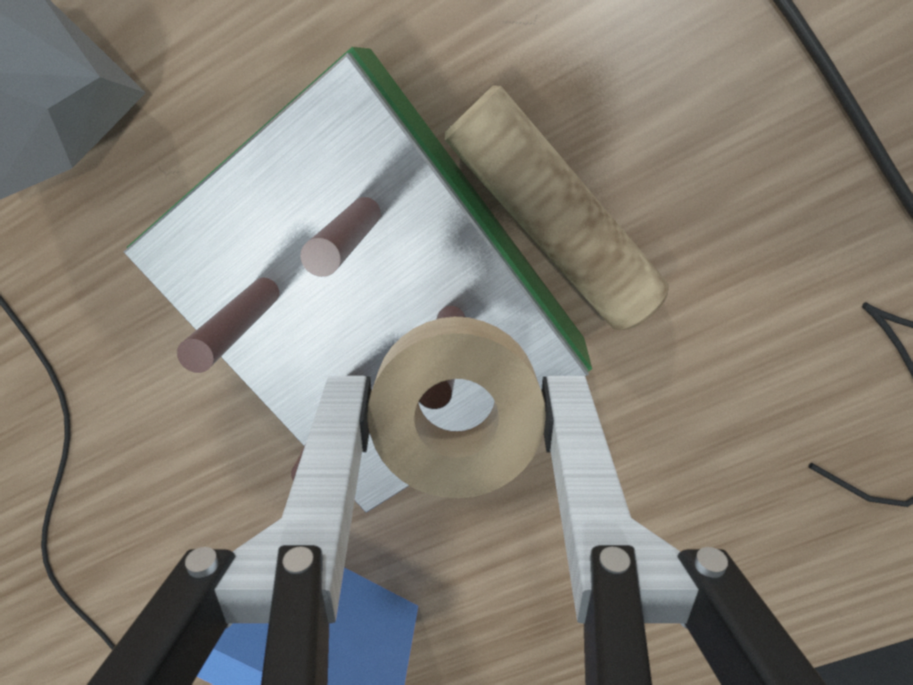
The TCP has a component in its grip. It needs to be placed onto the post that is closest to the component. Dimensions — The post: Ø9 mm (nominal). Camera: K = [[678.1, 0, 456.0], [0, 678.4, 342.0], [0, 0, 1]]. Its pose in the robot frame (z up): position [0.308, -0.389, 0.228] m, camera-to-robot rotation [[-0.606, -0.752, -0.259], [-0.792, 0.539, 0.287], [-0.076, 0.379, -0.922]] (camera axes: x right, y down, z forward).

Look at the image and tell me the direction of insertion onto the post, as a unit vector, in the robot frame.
[0.00, 0.00, -1.00]

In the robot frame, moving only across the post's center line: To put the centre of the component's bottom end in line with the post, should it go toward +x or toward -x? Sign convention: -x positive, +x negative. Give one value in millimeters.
-1.6

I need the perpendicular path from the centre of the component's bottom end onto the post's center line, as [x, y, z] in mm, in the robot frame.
[1.6, 6.3, 0.0]

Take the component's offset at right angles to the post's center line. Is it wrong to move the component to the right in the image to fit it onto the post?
Yes

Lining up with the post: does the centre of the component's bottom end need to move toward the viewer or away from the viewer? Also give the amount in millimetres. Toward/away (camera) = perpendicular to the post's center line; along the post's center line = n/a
Away, 3.7 mm

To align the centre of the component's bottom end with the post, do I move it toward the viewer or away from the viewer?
Away

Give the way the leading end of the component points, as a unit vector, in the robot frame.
[-0.04, 0.12, -0.99]

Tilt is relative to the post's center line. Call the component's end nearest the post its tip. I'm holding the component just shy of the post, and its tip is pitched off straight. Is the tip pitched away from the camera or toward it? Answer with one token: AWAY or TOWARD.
AWAY

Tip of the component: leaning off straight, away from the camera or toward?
Away

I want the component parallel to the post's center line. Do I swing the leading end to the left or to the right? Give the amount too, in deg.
Right, 3 deg
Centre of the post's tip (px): [433, 392]
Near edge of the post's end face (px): [436, 376]
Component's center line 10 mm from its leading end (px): [456, 411]
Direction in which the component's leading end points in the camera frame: [0.00, -0.28, 0.96]
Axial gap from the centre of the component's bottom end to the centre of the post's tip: 6.0 mm
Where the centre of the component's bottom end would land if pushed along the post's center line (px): [458, 383]
